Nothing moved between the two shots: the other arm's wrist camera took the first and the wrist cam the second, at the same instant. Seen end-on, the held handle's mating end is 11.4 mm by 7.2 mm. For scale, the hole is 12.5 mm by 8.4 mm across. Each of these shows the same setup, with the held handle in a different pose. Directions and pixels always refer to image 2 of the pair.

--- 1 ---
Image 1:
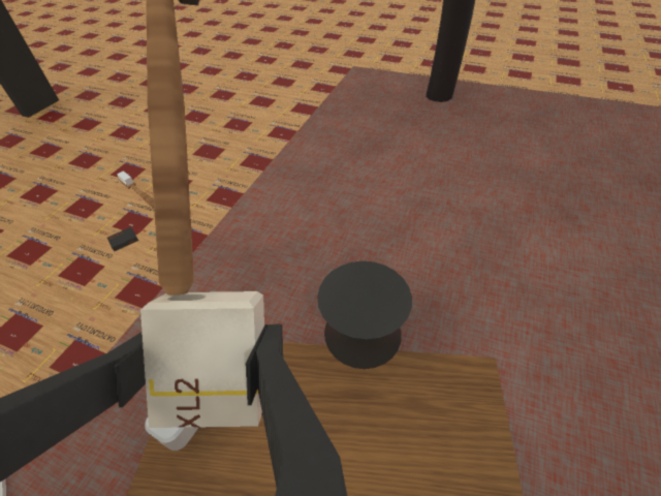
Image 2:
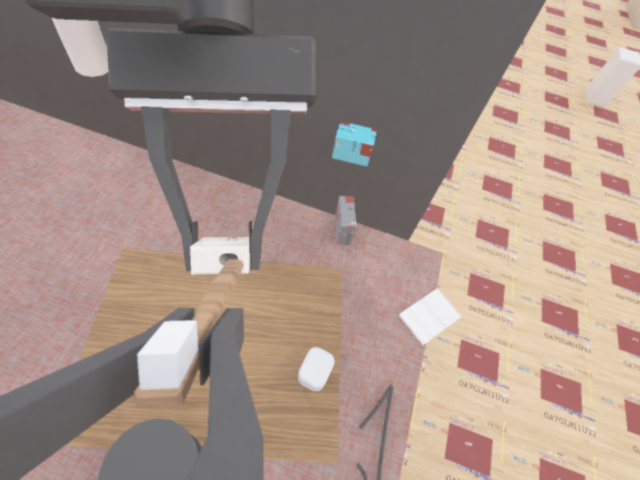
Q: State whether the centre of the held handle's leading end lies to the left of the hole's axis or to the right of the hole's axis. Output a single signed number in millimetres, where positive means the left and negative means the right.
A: -4.3
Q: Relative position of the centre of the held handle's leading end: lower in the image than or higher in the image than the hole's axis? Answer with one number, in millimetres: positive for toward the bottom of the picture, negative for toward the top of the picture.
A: 2.5
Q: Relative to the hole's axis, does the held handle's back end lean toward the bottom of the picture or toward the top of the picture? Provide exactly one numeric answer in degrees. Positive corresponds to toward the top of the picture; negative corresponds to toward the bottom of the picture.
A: 0.0
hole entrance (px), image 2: (228, 259)
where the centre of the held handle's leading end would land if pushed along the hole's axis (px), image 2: (235, 263)

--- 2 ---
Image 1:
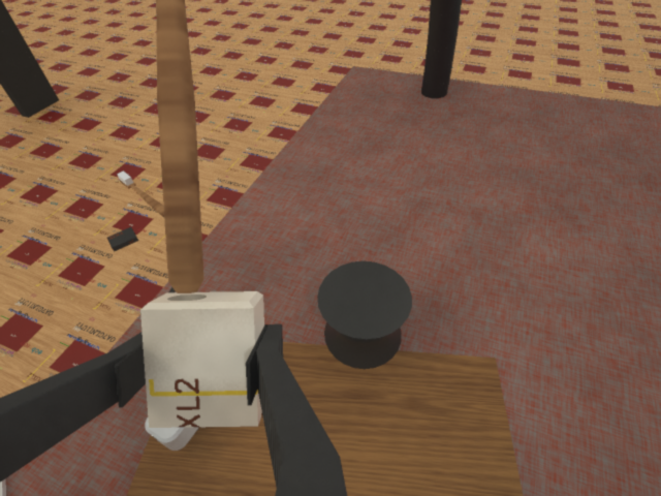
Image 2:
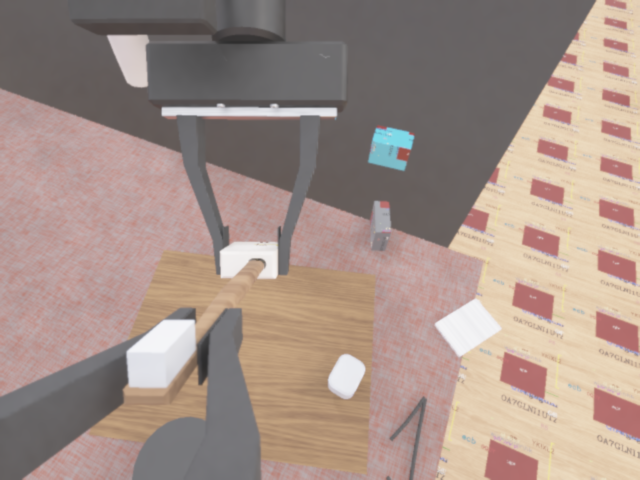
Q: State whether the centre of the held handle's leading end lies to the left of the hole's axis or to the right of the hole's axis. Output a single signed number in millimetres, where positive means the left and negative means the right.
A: 0.0
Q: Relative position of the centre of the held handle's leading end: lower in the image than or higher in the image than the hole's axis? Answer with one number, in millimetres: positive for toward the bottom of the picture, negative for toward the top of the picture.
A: 0.0
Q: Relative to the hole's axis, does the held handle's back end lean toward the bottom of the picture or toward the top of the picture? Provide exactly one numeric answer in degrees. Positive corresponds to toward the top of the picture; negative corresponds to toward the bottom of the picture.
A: 0.0
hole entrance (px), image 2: (256, 264)
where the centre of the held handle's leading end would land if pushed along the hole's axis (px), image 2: (256, 264)

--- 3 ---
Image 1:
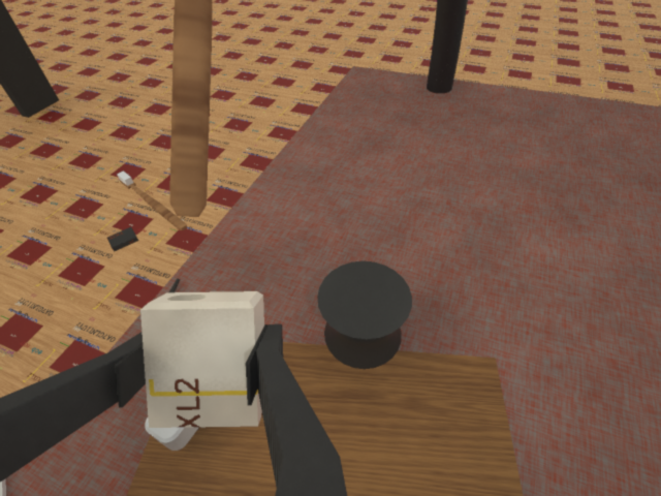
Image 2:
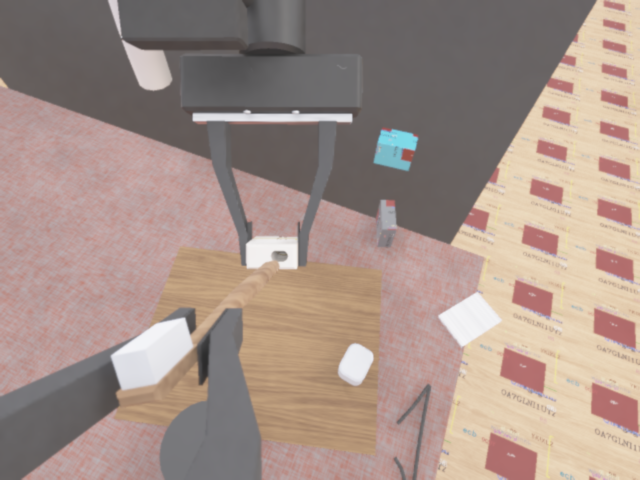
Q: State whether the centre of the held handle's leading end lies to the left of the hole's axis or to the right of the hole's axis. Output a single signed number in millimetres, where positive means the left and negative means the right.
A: 1.4
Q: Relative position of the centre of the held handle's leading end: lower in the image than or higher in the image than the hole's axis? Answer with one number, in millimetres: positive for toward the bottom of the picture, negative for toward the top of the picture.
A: 0.7
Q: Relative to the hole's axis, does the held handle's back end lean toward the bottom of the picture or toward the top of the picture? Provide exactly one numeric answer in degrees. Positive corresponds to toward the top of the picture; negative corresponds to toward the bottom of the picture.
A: 0.0
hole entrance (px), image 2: (279, 256)
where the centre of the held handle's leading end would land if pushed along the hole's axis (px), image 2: (277, 257)

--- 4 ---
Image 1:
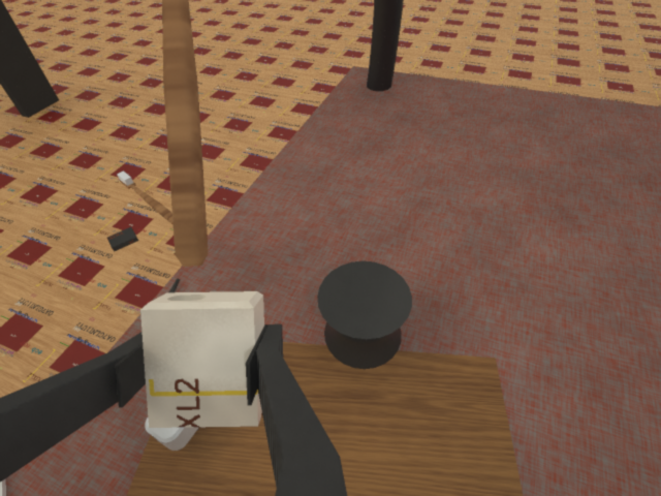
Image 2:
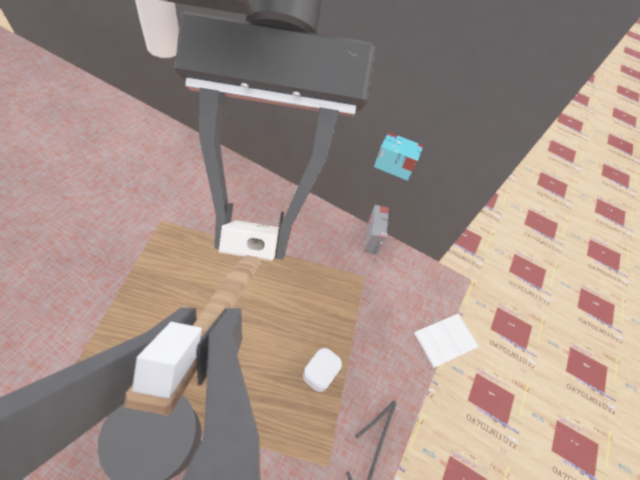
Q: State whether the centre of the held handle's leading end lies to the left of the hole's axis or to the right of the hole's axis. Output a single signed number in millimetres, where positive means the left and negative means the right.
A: 0.6
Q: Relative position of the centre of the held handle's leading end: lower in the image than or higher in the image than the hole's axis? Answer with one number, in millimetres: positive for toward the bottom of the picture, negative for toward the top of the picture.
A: 8.5
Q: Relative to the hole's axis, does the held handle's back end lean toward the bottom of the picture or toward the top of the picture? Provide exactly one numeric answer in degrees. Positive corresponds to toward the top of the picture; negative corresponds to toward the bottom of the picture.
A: -2.0
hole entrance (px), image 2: (255, 244)
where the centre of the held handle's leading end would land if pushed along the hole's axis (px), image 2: (255, 256)

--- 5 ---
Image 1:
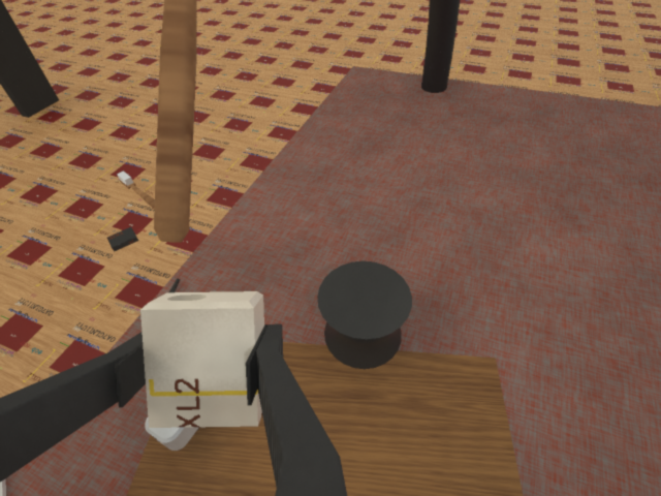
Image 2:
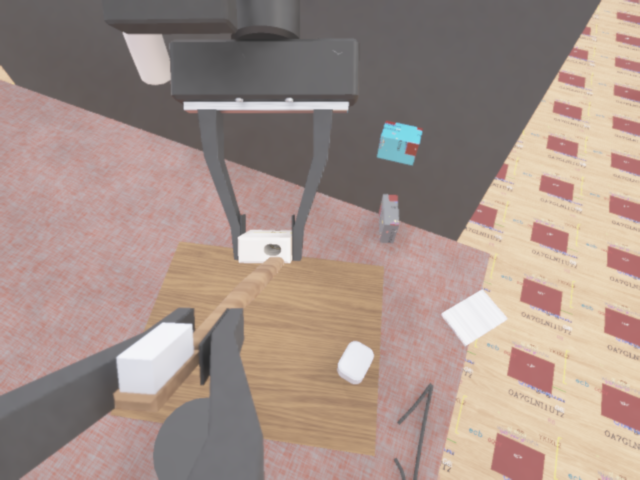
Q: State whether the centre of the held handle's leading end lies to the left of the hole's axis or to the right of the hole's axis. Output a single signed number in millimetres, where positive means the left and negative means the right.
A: -5.8
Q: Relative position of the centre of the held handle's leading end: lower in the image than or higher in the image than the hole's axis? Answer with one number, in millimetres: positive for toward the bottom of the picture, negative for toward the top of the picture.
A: 3.6
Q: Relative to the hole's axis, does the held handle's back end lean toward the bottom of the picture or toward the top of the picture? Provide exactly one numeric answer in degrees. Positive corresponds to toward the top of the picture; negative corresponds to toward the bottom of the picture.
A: -1.5
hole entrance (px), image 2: (272, 249)
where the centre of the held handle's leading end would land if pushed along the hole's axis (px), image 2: (280, 255)
